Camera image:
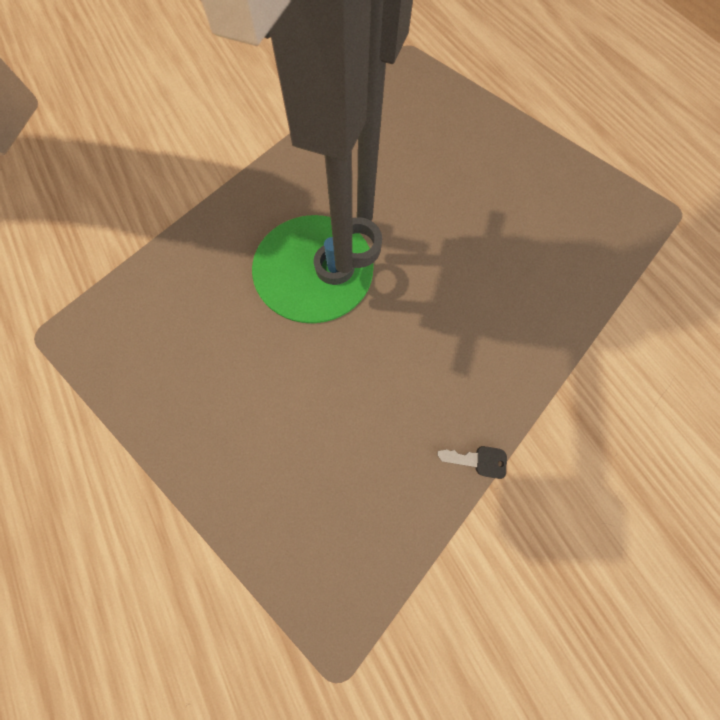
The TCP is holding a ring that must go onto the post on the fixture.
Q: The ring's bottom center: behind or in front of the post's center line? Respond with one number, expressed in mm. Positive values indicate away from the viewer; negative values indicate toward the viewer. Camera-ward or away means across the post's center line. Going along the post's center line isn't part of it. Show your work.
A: Bottom at (357, 247), post at (331, 244)
Gap along the axis ≈ 5.7 mm
Pushed straight on, it lands at (357, 252)
Its miss has a component of 10.1 px toward the viewer
Scale that way ≈ 1.32 px/mm
Offset = 10.1 / 1.32 = 7.7 mm
So: -7.7

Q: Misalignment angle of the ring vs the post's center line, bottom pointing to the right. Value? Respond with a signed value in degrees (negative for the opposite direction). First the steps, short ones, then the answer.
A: Bottom at (357, 247)
10 mm back along its center line: (357, 237)
If it were straight, that would be at (358, 236)
The difference has a component of 0.2 px to the left
At about 1.67 px/mm, that's 0.2 / 1.67 = 0.1 mm
Its rear end leans asin(0.1 / 10) = 1° that way, so its bottom points to the right
So: 1

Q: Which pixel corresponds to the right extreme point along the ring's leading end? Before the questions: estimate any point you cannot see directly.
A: (381, 245)

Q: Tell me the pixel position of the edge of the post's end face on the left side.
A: (324, 244)

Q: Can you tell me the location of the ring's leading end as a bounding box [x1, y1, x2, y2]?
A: [334, 227, 381, 268]

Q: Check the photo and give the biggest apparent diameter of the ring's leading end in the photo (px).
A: 46 px

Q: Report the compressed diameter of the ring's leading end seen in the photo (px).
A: 41 px

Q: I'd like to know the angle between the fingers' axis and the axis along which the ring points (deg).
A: 4 degrees
